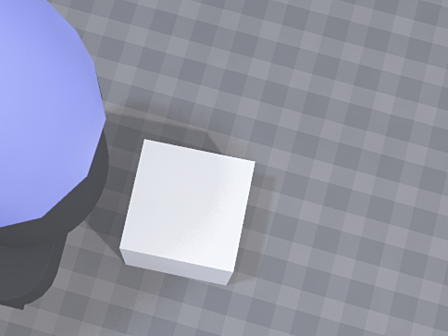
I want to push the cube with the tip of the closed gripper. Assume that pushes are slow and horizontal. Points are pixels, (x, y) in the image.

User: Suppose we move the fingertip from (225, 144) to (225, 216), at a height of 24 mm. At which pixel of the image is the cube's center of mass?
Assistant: (187, 215)

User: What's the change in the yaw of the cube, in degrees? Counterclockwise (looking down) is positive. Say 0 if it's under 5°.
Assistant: -34
